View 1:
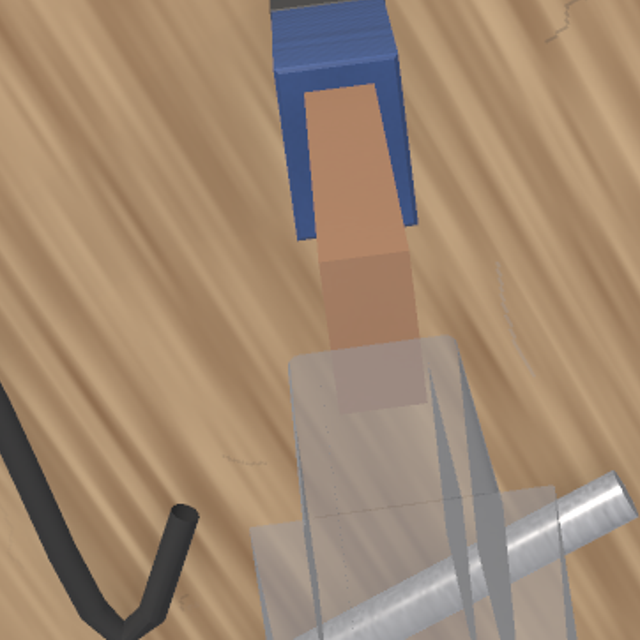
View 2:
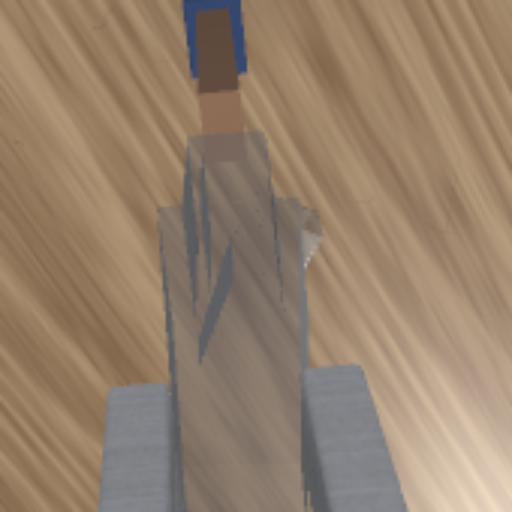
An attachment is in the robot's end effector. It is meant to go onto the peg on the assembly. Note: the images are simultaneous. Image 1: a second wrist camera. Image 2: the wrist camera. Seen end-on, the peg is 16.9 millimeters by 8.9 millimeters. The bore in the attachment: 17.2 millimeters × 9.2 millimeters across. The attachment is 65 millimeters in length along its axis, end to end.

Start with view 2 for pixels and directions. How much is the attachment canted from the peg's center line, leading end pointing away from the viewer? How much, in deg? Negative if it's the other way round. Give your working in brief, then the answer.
Leading end at [230, 186]
50 mm back along its center line: [239, 399]
If it were straight, that would be at [251, 410]
The difference has a component of 11.2 px toward the viewer
At about 6.19 px/mm, that's 11.2 / 6.19 = 1.8 mm
Its rear end leans asin(1.8 / 50) = 2° that way, so its leading end points away from the viewer
=> 2

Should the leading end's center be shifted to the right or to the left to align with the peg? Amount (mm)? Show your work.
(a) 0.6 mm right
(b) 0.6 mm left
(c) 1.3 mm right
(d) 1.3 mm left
Leading end at [230, 186], peg at [222, 127]
Gap along the axis ≈ 22.4 mm
Pushed straight on, it lands at [225, 127]
Its miss has a component of 2.9 px to the right
Scale that way ≈ 4.68 px/mm
Offset = 2.9 / 4.68 = 0.6 mm
=> b

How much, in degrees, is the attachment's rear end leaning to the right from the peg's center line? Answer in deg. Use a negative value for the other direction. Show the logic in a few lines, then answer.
Leading end at [230, 186]
50 mm back along its center line: [239, 399]
If it were straight, that would be at [251, 410]
The difference has a component of 10.9 px to the left
At about 8.0 px/mm, that's 10.9 / 8.0 = 1.4 mm
Its rear end leans asin(1.4 / 50) = 2° that way, so its leading end points to the right
=> -2

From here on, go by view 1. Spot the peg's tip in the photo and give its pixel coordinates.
[373, 333]

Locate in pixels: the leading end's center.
[384, 456]

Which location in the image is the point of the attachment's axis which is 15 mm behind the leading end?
[404, 565]

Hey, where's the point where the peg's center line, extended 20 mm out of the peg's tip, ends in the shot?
[389, 440]

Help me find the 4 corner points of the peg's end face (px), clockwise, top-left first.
[318, 262], [409, 250], [427, 403], [339, 414]

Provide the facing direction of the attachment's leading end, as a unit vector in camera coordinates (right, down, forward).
[-0.07, -0.31, 0.95]

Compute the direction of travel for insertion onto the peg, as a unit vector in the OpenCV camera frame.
[-0.04, -0.28, 0.96]

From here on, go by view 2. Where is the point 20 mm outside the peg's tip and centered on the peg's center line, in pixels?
[227, 179]

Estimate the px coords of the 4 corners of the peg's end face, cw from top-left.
[197, 94], [239, 89], [247, 159], [206, 163]

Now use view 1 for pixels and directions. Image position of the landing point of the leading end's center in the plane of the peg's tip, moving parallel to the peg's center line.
[367, 334]

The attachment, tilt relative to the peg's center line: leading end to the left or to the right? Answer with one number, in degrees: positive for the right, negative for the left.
-1
